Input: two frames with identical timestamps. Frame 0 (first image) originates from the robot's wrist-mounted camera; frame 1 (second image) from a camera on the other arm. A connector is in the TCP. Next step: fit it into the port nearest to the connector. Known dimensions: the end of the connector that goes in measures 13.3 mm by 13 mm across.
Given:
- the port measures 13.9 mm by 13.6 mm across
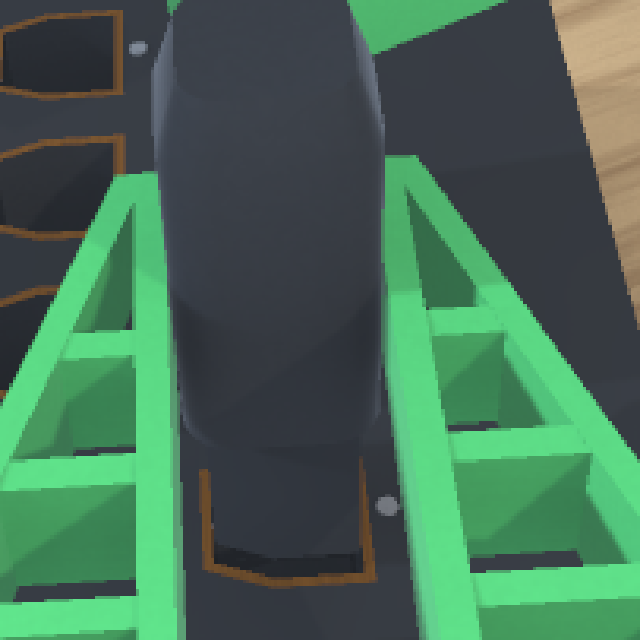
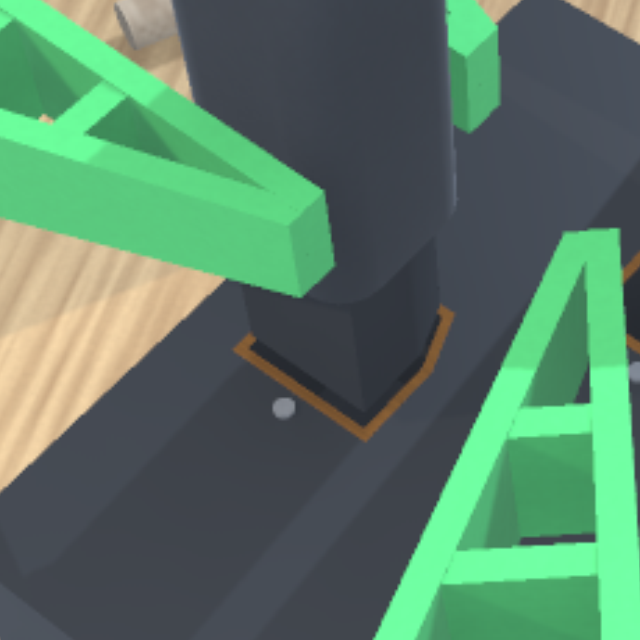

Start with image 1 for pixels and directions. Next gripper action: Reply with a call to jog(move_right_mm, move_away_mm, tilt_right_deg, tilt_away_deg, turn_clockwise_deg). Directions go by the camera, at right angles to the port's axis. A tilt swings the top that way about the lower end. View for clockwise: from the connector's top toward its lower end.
jog(0.0, -0.3, 0, 0, 0)
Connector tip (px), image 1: [283, 498]
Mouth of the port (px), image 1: [284, 514]
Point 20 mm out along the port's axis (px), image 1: [279, 374]
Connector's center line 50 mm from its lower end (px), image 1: [265, 84]
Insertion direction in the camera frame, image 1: [0.05, 0.70, 0.71]
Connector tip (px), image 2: [355, 327]
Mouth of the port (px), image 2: [354, 338]
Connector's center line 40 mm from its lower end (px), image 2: [315, 30]
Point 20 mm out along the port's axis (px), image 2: [336, 207]
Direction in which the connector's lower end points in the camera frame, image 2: [-0.03, 0.56, 0.83]
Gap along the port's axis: 0.002 m
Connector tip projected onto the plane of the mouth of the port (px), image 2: [356, 340]
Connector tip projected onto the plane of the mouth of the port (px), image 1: [284, 511]
